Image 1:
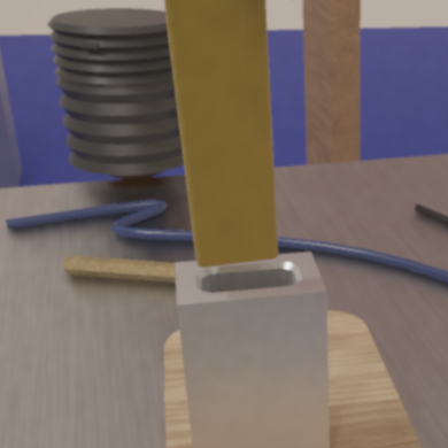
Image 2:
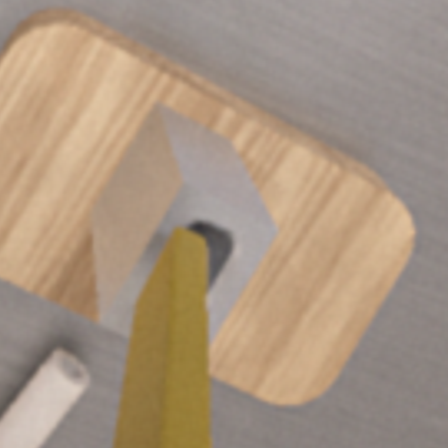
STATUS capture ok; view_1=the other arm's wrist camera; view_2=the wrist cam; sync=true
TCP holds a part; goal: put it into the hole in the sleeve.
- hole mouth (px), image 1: (248, 276)
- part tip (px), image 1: (236, 255)
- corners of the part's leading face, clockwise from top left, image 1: (197, 252), (271, 243), (276, 258), (200, 268)
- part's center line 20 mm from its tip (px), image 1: (228, 162)
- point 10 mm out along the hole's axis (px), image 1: (246, 230)
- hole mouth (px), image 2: (190, 277)
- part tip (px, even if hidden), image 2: (170, 272)
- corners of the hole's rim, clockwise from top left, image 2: (193, 218), (241, 242), (186, 334), (138, 312)
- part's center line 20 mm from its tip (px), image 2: (166, 330)
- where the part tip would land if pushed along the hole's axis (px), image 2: (165, 249)
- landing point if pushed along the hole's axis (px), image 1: (239, 291)

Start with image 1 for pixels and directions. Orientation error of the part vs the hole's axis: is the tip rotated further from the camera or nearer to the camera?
further

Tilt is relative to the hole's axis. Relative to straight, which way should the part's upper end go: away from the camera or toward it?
Its upper end should go away from the camera.

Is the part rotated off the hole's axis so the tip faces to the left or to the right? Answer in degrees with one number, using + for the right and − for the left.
+1

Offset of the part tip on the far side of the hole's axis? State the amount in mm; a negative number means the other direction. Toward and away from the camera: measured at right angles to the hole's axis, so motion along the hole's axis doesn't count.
-7

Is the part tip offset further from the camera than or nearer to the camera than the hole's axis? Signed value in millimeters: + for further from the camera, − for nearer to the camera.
-7
